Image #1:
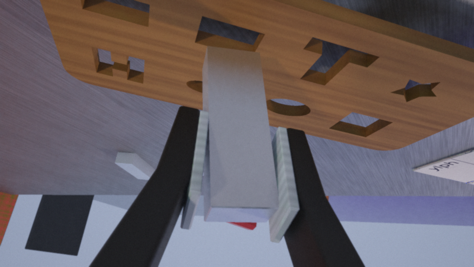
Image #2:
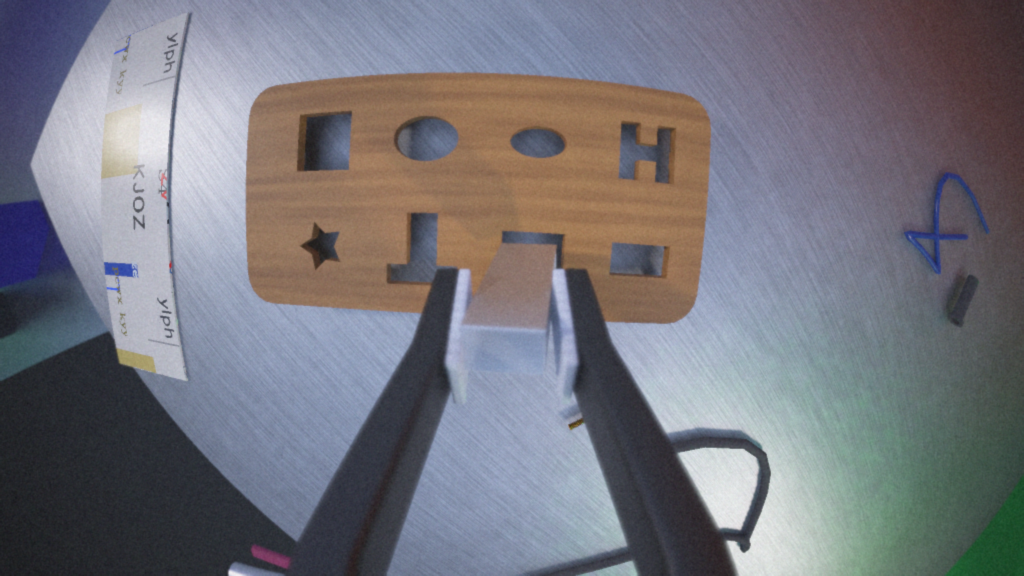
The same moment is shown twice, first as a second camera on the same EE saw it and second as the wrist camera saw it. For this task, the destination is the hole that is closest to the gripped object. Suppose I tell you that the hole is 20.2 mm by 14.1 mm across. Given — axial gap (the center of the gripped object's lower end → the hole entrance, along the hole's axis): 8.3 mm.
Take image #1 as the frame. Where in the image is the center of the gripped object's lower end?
(230, 60)
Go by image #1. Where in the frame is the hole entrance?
(228, 38)
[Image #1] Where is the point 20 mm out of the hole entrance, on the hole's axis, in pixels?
(219, 92)
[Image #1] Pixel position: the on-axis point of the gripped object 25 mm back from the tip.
(234, 126)
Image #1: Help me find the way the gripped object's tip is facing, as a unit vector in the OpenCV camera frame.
[-0.06, -0.85, 0.53]
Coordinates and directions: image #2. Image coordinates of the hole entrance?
(532, 254)
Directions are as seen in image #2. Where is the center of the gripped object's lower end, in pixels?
(528, 259)
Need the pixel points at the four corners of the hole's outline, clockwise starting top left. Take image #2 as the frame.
(502, 230), (565, 234), (562, 277), (500, 274)
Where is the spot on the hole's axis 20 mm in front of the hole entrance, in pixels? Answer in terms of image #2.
(536, 264)
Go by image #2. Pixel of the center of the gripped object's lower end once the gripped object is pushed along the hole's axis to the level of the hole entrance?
(527, 256)
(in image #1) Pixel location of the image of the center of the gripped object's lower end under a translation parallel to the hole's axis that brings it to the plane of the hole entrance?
(233, 38)
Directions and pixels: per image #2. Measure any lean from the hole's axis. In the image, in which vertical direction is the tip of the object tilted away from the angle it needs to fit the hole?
Up
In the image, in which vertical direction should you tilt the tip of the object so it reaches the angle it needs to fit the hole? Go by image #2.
Down
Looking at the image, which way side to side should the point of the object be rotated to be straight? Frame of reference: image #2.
Left
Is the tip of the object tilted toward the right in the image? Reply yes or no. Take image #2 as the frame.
yes
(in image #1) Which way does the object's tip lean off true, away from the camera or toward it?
Away
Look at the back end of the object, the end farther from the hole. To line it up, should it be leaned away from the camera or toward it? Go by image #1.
Away
